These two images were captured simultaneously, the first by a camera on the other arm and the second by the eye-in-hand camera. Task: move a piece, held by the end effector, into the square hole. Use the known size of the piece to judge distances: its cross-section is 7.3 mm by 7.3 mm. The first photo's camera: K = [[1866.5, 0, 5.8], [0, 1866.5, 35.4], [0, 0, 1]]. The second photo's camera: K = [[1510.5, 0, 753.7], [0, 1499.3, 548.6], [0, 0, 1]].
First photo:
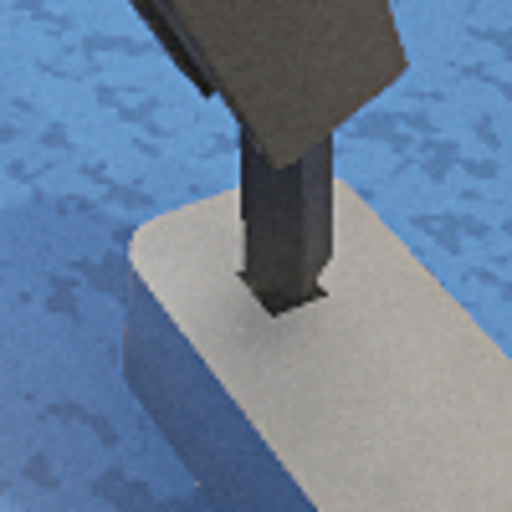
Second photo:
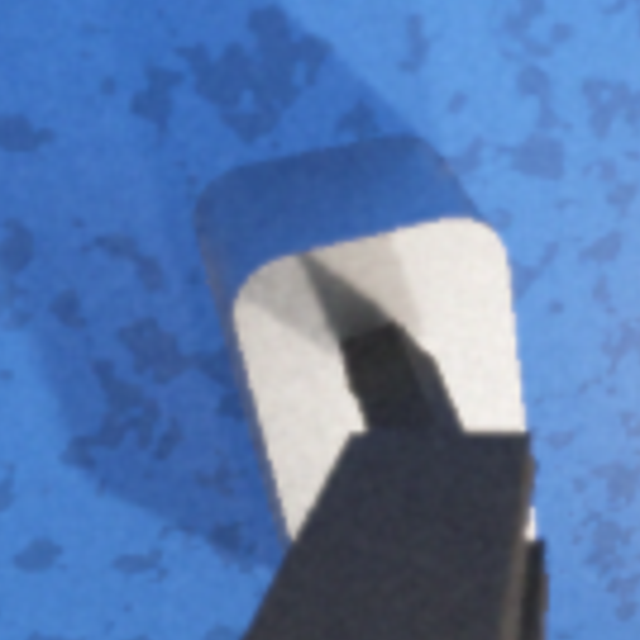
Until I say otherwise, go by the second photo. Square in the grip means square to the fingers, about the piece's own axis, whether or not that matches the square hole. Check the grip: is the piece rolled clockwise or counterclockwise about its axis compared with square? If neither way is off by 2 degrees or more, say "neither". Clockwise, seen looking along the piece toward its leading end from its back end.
counterclockwise
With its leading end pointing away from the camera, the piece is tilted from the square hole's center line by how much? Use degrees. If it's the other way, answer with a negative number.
5.0
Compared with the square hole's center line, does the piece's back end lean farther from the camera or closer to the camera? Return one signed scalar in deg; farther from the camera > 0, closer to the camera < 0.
-5.0
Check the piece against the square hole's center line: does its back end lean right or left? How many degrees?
left, 4.0 degrees
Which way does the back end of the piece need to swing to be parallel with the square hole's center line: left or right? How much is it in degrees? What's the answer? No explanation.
right, 4.0 degrees
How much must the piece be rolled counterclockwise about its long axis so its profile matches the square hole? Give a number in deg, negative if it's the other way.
-31.5
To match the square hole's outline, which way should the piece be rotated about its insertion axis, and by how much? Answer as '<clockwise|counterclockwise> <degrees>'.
clockwise 31.5
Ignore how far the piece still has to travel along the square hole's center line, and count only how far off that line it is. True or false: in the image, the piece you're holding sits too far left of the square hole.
False
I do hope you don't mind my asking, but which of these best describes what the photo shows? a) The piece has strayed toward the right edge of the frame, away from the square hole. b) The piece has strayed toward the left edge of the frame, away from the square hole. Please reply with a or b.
a
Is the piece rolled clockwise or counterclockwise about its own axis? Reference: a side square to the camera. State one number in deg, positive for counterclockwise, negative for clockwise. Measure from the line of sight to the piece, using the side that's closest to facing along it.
23.0
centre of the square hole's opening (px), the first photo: [281, 283]
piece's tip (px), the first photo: [288, 269]
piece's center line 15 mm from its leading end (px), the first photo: [286, 171]
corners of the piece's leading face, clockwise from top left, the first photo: [272, 238], [331, 258], [304, 301], [244, 280]
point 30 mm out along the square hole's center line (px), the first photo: [311, 81]
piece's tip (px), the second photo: [389, 357]
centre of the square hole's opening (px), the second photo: [376, 359]
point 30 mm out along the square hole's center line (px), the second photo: [465, 527]
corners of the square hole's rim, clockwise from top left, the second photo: [337, 340], [405, 323], [414, 377], [348, 394]
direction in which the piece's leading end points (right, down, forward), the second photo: [-0.37, -0.61, 0.70]
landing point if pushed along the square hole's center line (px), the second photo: [385, 352]
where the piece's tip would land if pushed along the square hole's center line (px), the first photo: [286, 276]
